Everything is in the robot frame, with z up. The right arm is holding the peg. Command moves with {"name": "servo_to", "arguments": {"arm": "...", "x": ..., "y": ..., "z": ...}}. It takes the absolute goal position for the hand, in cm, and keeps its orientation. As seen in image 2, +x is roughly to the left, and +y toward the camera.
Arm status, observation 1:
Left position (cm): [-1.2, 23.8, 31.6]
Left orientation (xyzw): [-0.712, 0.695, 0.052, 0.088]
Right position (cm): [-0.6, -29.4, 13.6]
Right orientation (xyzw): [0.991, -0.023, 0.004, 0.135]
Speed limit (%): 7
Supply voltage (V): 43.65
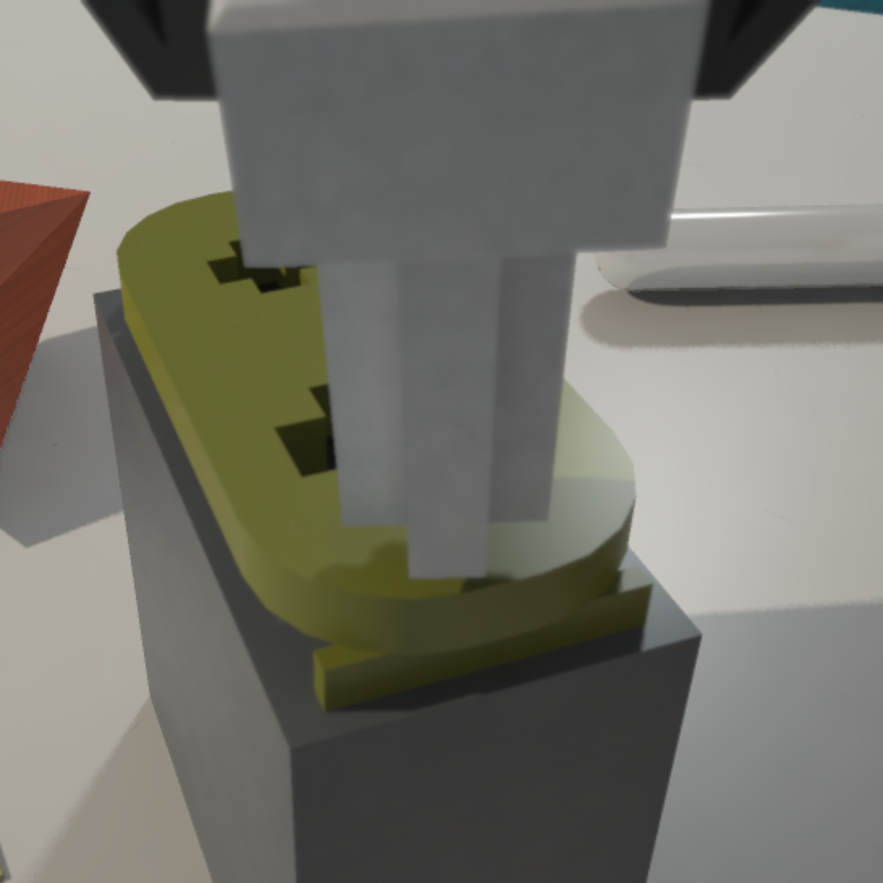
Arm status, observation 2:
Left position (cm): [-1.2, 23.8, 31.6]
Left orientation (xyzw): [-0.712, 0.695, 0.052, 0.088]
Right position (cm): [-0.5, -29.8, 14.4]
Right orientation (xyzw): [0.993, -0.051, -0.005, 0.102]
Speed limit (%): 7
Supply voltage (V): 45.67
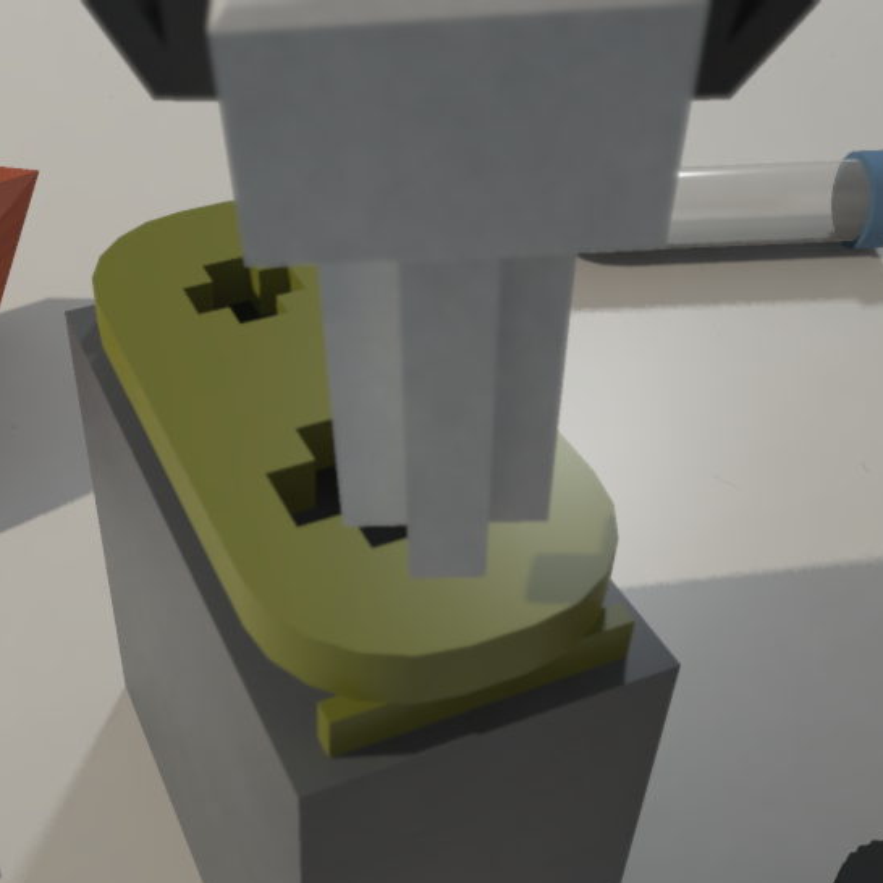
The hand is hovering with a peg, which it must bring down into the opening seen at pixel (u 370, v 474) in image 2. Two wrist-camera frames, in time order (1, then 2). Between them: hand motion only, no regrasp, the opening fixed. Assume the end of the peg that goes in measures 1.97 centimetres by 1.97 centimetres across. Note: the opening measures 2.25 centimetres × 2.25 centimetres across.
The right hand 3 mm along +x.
{"name": "servo_to", "arguments": {"arm": "right", "x": -0.2, "y": -29.8, "z": 14.4}}
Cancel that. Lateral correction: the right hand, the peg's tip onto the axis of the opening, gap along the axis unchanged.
{"name": "servo_to", "arguments": {"arm": "right", "x": 0.0, "y": -31.7, "z": 14.4}}
